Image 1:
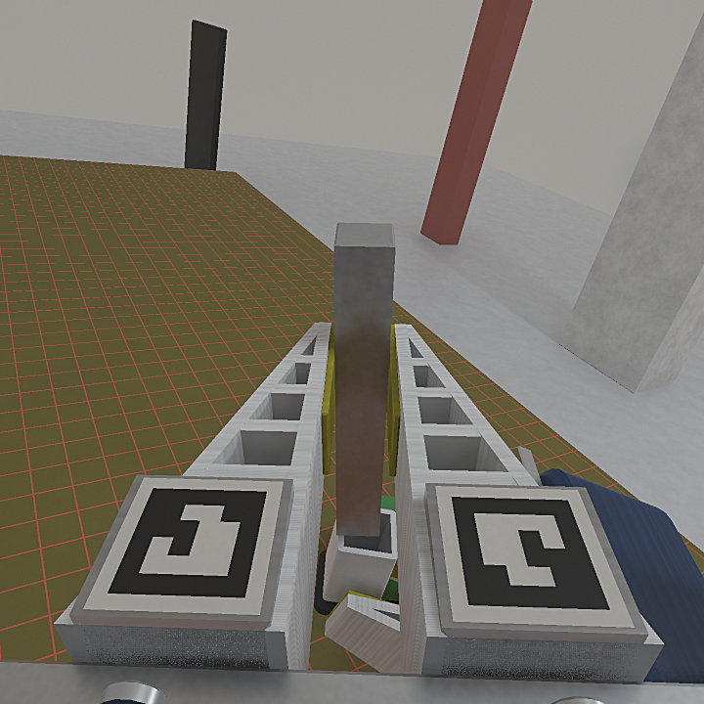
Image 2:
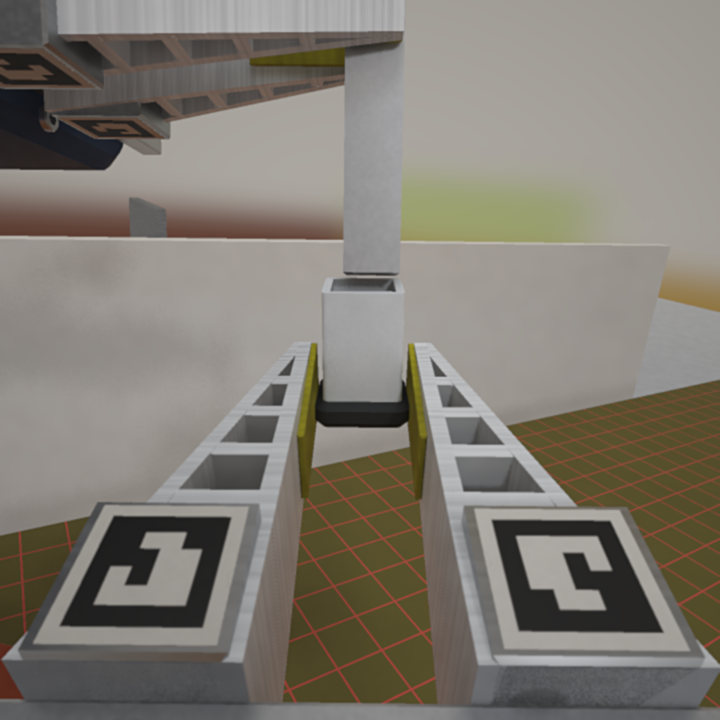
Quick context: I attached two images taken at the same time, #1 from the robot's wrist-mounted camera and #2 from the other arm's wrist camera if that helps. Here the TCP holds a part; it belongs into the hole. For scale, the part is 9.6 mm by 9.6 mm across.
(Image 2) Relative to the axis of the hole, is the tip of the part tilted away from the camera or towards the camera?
Towards
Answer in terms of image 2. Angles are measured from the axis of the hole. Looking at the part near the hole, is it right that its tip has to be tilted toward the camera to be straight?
No
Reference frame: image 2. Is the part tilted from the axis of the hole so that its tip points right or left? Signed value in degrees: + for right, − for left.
0
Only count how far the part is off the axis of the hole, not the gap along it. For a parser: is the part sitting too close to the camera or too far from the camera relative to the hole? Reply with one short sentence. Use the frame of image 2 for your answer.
It is too far from the camera.
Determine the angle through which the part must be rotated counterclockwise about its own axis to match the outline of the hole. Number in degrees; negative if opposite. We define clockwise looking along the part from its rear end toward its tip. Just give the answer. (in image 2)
0
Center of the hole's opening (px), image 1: [368, 529]
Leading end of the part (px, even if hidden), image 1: [358, 519]
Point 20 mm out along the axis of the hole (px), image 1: [388, 469]
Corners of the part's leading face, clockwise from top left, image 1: [340, 504], [377, 505], [377, 536], [338, 534]
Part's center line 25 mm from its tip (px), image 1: [360, 438]
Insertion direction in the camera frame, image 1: [-0.20, 0.81, 0.54]
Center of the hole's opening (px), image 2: [363, 285]
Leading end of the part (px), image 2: [370, 275]
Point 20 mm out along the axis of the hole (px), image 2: [364, 163]
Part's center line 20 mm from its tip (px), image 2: [372, 158]
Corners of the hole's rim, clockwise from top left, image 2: [333, 278], [393, 279], [396, 291], [329, 291]
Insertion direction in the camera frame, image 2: [-0.01, 0.95, 0.32]
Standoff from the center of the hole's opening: 1.2 mm
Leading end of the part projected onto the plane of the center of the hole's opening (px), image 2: [370, 282]
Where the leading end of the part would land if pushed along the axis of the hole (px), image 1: [357, 523]
